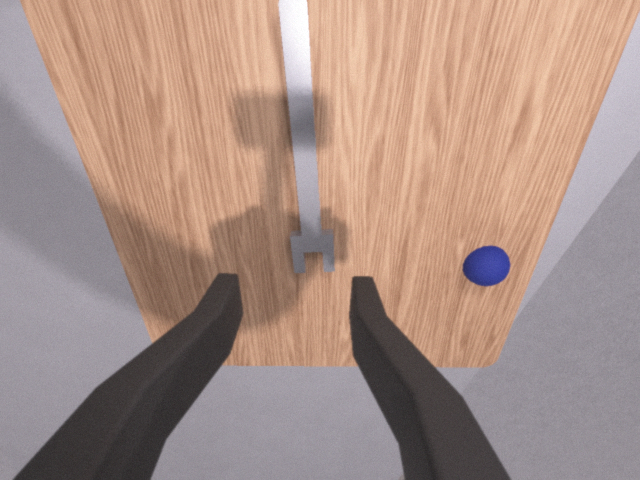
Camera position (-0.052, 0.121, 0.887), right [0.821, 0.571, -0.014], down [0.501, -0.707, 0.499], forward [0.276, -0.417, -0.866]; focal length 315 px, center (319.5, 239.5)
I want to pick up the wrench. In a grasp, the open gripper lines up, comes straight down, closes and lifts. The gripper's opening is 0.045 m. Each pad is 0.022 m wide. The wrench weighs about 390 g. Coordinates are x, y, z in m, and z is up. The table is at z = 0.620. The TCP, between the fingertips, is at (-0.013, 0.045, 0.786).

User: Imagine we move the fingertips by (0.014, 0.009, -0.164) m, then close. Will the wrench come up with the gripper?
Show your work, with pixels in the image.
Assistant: Open fingertips: (304, 172) and (356, 173)
Their height above the table: 0.002 m
Way in: a finger hits the wrench at (303, 163).
Answer: No
